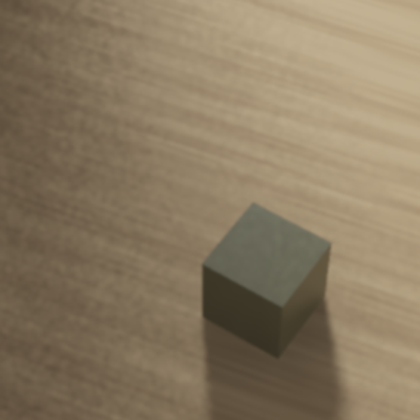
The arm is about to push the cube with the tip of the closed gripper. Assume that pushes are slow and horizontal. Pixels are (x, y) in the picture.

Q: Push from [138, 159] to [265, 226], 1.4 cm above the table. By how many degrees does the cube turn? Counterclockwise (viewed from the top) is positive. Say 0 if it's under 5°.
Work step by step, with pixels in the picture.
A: In the picture, it goes mostly right.
The center of mass is at [265, 280]. Projected to the push's height, it's at [266, 269].
The push's line passes above the center of mass.
Pushing right, above the center of mass, turns it clockwise.
Answer: -51
